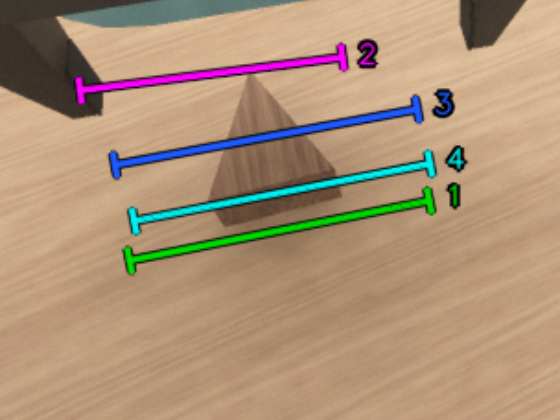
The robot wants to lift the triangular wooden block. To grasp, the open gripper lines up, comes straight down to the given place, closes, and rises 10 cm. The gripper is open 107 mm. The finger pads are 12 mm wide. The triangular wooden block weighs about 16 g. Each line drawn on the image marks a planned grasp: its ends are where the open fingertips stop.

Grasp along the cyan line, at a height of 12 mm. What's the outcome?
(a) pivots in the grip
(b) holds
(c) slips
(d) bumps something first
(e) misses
b
